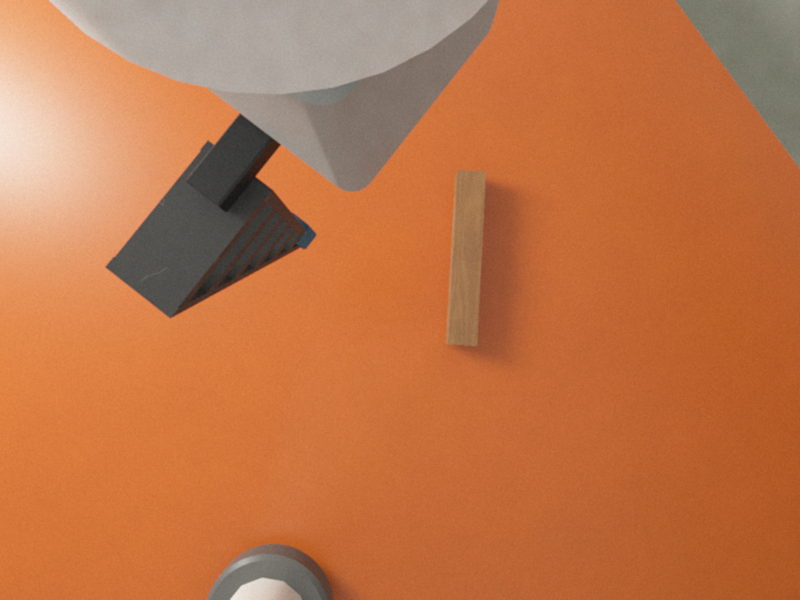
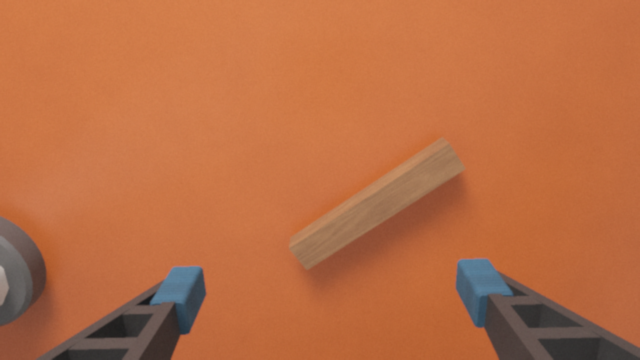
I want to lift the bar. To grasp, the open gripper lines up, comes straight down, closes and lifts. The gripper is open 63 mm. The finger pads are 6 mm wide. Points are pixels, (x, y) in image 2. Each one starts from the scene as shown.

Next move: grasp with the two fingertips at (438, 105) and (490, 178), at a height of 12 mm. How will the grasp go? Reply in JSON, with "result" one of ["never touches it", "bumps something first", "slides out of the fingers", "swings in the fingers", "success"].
{"result": "never touches it"}

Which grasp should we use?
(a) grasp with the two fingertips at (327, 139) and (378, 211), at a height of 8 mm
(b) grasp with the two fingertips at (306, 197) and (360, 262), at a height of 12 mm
(b)

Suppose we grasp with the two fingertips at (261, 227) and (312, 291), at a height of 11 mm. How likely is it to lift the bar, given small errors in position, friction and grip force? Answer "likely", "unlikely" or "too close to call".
unlikely

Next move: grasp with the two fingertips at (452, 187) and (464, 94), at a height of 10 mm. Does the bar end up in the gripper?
No

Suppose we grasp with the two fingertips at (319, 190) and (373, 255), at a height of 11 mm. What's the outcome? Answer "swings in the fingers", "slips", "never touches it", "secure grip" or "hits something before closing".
secure grip

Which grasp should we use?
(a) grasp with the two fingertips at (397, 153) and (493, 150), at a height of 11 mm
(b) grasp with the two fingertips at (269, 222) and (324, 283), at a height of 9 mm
(b)
